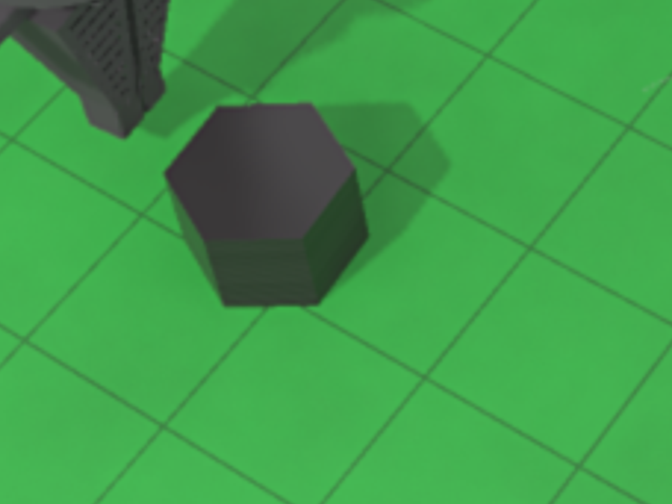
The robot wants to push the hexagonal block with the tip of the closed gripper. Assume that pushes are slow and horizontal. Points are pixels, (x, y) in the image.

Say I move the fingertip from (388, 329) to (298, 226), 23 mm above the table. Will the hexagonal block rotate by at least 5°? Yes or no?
No
